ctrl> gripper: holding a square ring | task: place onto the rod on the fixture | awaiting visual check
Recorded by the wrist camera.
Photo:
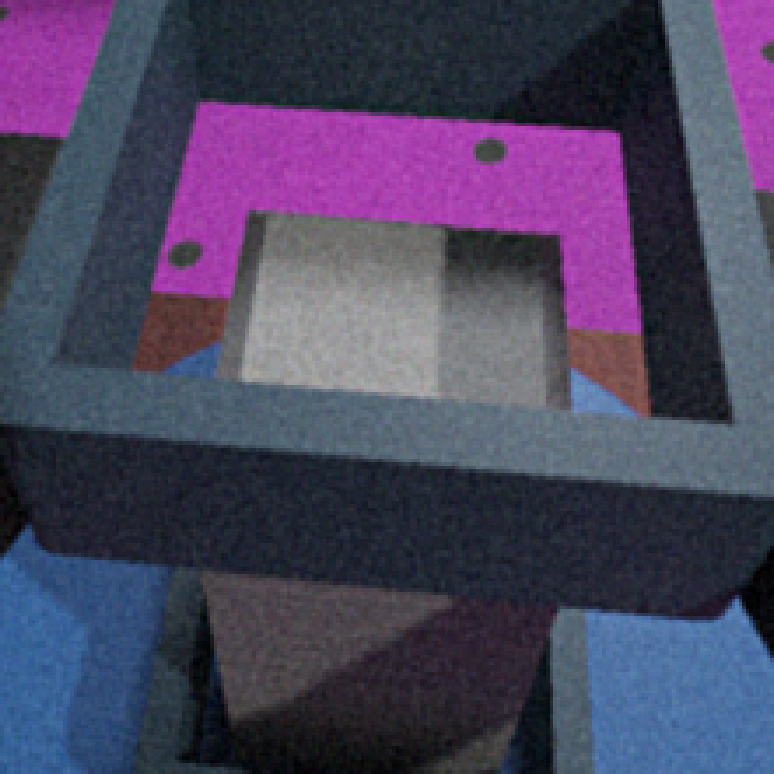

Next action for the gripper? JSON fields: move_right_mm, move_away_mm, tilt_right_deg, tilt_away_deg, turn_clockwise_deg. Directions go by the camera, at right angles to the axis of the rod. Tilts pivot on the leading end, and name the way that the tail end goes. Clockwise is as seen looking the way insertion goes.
{"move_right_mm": 0.3, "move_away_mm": -1.5, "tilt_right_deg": 0, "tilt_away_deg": 0, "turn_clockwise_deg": 0}
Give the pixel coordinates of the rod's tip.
[395, 343]
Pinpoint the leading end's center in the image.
[393, 292]
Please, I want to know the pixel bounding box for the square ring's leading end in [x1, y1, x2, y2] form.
[24, 70, 737, 628]
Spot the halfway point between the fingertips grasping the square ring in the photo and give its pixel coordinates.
[398, 223]
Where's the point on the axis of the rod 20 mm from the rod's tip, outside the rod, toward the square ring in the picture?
[409, 145]
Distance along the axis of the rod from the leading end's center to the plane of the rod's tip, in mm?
3.7 mm
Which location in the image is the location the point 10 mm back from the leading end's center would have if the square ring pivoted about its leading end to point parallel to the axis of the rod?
[400, 196]
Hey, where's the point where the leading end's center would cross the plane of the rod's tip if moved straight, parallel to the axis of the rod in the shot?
[391, 323]
